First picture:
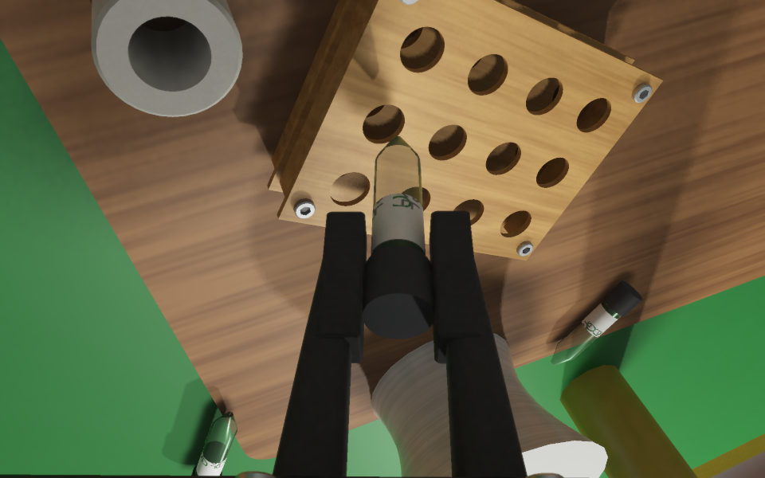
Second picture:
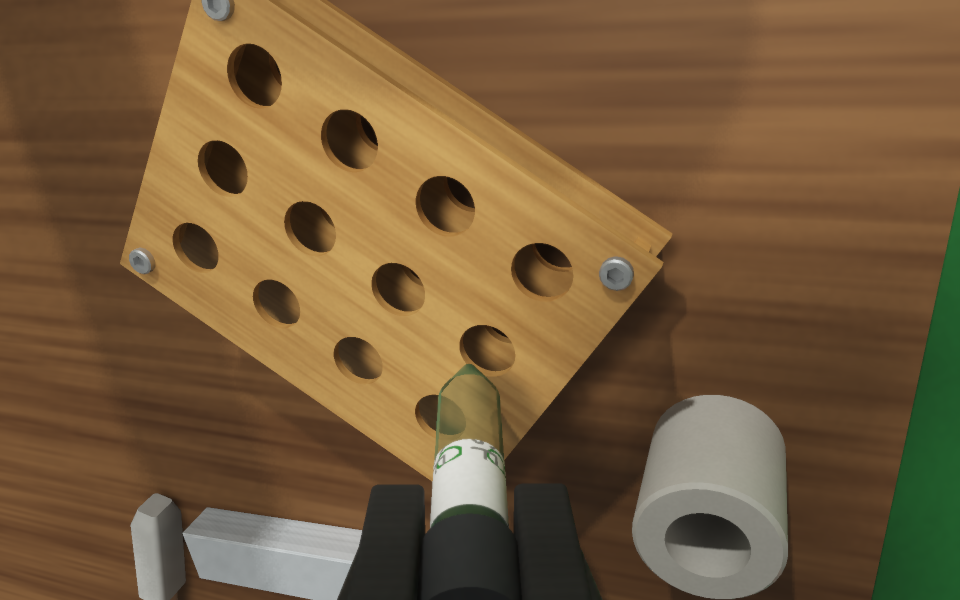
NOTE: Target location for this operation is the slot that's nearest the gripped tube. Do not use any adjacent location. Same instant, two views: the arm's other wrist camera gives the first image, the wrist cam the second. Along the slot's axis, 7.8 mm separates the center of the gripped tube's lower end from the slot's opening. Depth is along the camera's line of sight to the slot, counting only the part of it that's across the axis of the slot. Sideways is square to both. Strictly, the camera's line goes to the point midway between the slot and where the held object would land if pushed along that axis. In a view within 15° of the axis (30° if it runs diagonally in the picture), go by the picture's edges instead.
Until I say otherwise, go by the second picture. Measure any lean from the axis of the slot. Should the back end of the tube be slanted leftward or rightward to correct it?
It should be slanted leftward.

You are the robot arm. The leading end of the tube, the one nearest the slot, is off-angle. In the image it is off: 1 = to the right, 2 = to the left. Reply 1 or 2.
2

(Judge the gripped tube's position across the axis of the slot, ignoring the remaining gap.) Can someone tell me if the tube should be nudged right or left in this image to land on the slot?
It should be nudged right.

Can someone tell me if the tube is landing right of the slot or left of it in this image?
It's landing left of it.
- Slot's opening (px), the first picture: (383, 124)
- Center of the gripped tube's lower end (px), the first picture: (397, 140)
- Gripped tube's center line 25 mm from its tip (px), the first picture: (397, 204)
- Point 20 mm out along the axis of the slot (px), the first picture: (411, 168)
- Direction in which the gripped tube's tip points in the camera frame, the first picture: [0.02, -0.69, 0.72]
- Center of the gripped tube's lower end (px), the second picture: (469, 369)
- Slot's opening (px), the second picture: (487, 351)
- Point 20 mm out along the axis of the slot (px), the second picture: (450, 407)
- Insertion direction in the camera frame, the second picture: [0.33, -0.43, 0.84]
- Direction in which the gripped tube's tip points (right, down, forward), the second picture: [-0.01, -0.46, 0.89]
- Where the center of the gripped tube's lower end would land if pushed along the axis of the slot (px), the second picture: (482, 349)
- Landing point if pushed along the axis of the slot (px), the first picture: (387, 124)

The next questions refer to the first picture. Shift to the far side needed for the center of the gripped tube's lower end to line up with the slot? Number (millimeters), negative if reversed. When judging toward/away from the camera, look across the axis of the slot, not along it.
-1
